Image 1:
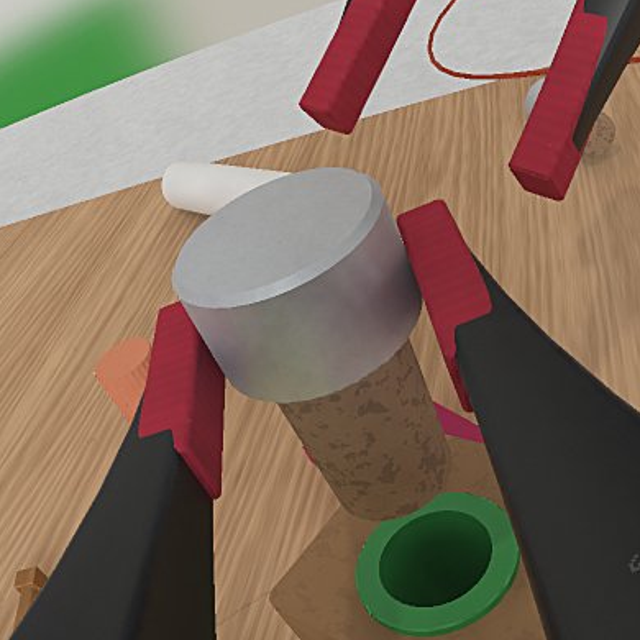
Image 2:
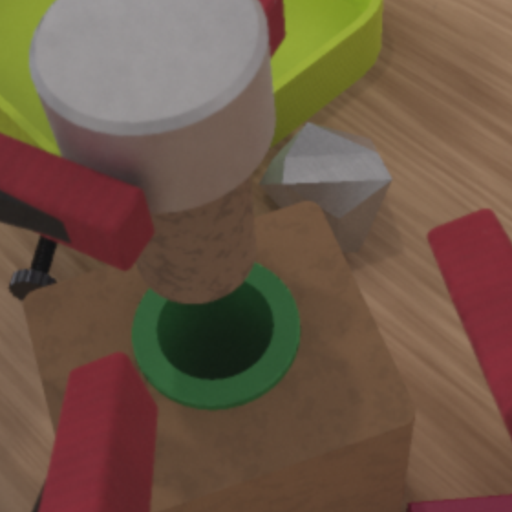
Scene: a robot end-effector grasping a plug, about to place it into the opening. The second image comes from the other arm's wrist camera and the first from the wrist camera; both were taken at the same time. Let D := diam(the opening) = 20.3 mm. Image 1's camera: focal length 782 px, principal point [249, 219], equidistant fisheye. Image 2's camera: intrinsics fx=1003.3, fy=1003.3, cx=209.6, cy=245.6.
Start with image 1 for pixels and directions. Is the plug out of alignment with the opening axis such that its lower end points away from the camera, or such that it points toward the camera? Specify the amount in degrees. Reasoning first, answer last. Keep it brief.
If it were straight, the plug would be seen about 44° from end-on
It's seen about 44° from end-on
Its back end leans 44 - 44 = 0°
Answer: 0°

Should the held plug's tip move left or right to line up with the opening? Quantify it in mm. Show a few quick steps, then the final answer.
Lower end at [393, 472], opening at [434, 557]
Gap along the axis ≈ 24.2 mm
Pushed straight in, it lands at [435, 557]
Its miss has a component of 0.5 px right
Scale that way ≈ 5.85 px/mm
Offset = 0.5 / 5.85 = 0.1 mm
Answer: Left, 0.1 mm

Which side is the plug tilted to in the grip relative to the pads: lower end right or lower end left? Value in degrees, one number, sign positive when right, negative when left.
0

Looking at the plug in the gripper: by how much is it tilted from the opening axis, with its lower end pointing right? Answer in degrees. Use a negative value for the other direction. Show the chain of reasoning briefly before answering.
Lower end at [393, 472]
30 mm back along its center line: [321, 326]
If it were straight, that would be at [321, 326]
The difference has a component of 0.0 px left
At about 7.75 px/mm, that's 0.0 / 7.75 = 0.0 mm
Its back end leans asin(0.0 / 30) = 0° that way
Answer: 0
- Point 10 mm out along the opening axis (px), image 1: [418, 524]
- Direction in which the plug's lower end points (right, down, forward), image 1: [0.41, 0.81, 0.41]
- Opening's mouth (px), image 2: [214, 326]
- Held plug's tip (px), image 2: [196, 251]
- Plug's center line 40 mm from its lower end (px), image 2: [154, 71]
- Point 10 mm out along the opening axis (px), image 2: [208, 297]
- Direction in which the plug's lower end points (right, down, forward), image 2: [0.11, 0.54, 0.84]
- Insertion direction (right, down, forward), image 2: [0.11, 0.54, 0.84]
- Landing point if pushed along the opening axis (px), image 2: [213, 326]

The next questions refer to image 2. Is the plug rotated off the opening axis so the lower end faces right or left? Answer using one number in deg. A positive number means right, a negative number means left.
0
